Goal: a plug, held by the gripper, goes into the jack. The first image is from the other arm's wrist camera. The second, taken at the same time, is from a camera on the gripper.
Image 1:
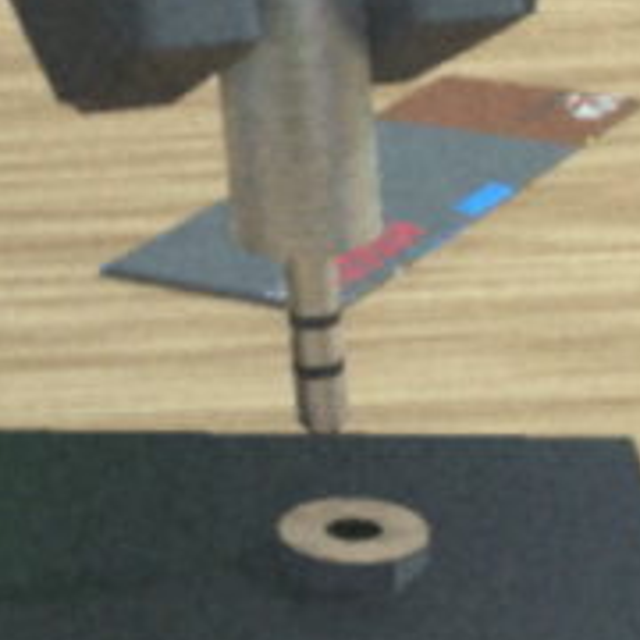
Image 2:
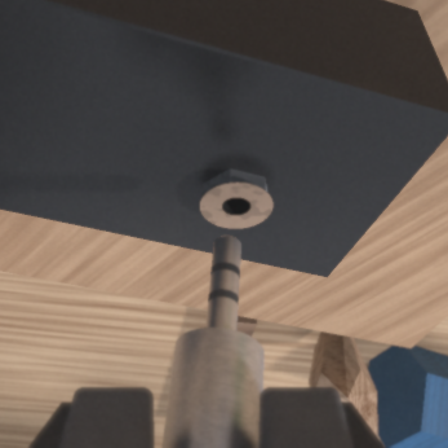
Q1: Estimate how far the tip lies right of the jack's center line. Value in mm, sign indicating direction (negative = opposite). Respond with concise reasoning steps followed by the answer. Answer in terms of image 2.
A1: Tip at (227, 240), jack at (236, 206)
Gap along the axis ≈ 6.9 mm
Pushed straight in, it lands at (226, 196)
Its miss has a component of 9.5 px left
Scale that way ≈ 7.4 px/mm
Offset = 9.5 / 7.4 = 1.3 mm
Answer: -1.3
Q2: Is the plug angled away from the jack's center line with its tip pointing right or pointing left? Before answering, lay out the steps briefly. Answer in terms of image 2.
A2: Tip at (227, 240)
20 mm back along its center line: (214, 408)
If it were straight, that would be at (232, 408)
The difference has a component of 17.9 px left
At about 9.79 px/mm, that's 17.9 / 9.79 = 1.8 mm
Its tail end leans asin(1.8 / 20) = 5° that way, so its tip points right
Answer: Right
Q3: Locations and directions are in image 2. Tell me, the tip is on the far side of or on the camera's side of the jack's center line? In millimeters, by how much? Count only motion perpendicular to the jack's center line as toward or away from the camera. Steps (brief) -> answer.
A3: Image 2: tip at (227, 240), jack at (236, 206)
Image 1: tip at (323, 426), jack at (353, 530)
Let g be the gap along the axis, d the offset away from image 2's camera, and s the offset to the right in image 2
s ≈ -1.3 mm
In image 2 it looks 4.2 mm out along the axis: 0.79 g + 0.61 d + 0.01 s = 4.2
In image 1 it looks 6.8 mm out along the axis: 0.91 g - 0.38 d + 0.18 s = 6.8
Solving: g = 6.9 mm, d = -2.0 mm
Answer: Camera's side, 2.0 mm
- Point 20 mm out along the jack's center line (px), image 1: (356, 249)
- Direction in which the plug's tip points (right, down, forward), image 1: [0.12, 0.95, 0.29]
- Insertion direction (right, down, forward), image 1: [0.04, 0.96, 0.27]
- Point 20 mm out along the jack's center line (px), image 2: (242, 351)
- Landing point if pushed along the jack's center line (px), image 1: (323, 520)
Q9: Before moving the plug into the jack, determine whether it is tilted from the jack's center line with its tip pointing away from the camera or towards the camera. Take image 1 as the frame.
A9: Away
